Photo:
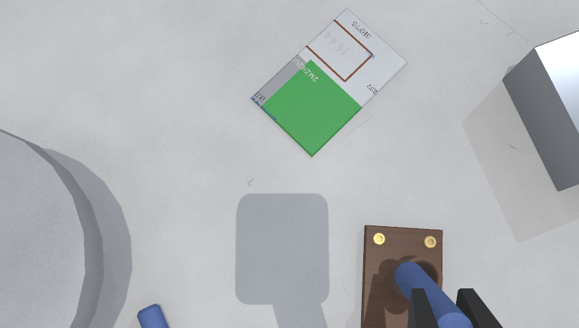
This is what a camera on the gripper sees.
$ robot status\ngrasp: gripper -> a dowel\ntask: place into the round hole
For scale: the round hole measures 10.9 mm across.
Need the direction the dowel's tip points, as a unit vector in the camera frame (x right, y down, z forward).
[0.00, -0.07, 1.00]

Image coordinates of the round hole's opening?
(422, 277)

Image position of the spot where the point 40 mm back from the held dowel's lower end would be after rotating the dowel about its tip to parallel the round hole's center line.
(438, 271)

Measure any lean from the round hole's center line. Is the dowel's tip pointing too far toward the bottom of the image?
No

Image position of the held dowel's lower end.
(408, 275)

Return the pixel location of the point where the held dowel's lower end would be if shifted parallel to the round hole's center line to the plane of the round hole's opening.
(398, 276)

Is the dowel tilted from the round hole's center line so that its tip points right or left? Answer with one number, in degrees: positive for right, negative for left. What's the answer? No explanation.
-0.1

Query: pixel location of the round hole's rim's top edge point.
(421, 262)

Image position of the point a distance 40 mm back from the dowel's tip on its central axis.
(439, 314)

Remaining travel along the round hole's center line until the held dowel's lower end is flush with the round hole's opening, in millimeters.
Can't tell exactly when looking along the axis: probably 7 to 30 mm. A side view would settle it.

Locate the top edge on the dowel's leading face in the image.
(408, 264)
